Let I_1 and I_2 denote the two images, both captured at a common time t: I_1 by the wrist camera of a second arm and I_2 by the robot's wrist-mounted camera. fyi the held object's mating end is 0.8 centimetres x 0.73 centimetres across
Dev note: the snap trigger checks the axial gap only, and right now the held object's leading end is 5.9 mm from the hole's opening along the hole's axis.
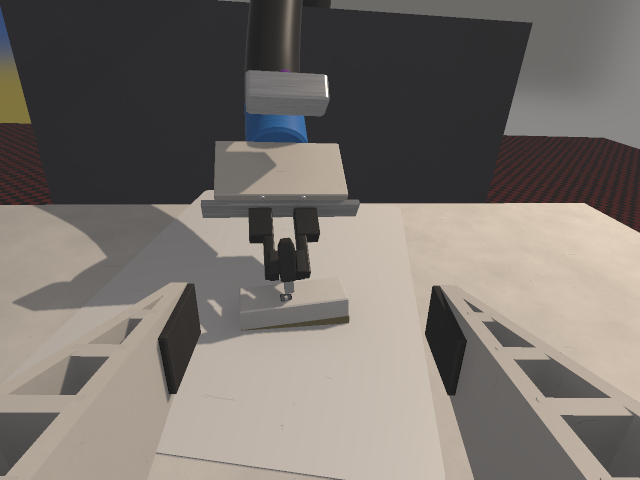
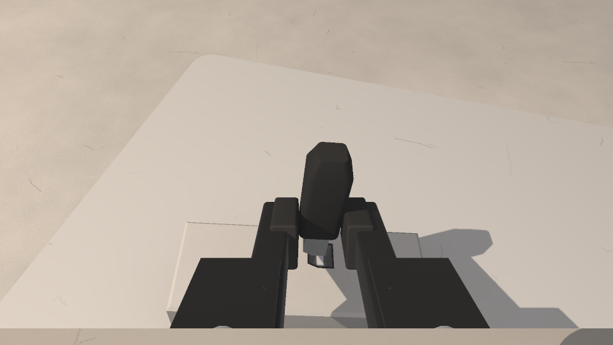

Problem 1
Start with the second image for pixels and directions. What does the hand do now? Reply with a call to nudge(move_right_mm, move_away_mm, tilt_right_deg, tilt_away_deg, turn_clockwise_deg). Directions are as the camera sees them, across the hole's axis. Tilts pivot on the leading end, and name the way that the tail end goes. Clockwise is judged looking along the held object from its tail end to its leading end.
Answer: nudge(2.9, 0.4, 0, 0, 0)
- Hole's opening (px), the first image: (286, 297)
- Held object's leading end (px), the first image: (289, 290)
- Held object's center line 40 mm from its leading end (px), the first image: (286, 246)
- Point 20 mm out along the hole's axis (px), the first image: (284, 276)
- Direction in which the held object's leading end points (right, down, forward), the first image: [0.03, 0.88, 0.47]
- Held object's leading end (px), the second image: (313, 245)
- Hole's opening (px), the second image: (320, 255)
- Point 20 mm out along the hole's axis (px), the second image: (328, 222)
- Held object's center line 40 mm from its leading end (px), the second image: (329, 165)
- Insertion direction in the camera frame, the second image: [-0.09, 0.65, 0.75]
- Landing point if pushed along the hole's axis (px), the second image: (312, 254)
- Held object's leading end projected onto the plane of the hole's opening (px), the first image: (289, 297)
